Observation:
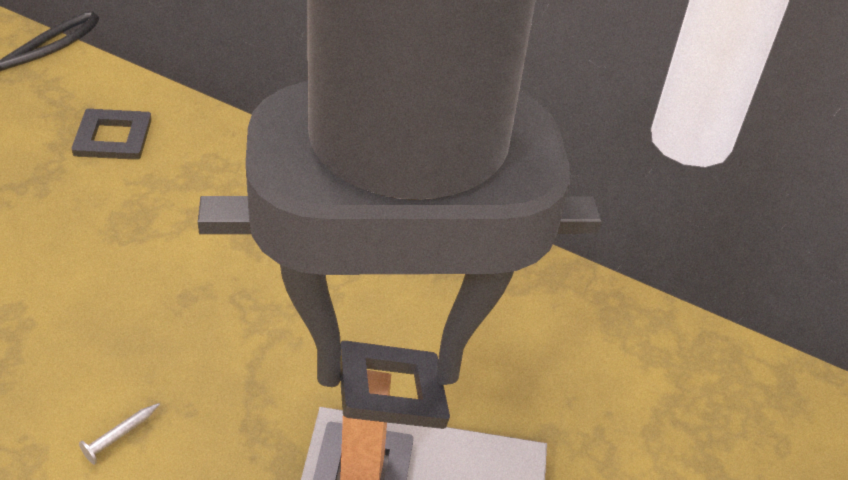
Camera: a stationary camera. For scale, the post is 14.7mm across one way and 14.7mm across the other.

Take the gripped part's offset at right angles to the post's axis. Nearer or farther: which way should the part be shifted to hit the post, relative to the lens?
Farther
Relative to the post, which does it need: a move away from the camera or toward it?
away
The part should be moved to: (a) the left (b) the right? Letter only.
a
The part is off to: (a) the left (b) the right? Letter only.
b
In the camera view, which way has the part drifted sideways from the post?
To the right
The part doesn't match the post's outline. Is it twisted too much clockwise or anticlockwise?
anticlockwise
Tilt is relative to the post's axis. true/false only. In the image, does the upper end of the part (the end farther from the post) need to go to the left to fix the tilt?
true
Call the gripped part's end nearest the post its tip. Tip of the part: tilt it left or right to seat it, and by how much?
Right by 10°
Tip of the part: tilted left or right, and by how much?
Left by 10°
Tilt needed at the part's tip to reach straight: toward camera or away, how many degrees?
Away, 15°
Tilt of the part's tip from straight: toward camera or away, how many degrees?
Toward, 15°
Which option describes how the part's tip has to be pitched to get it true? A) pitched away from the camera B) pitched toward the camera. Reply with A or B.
A
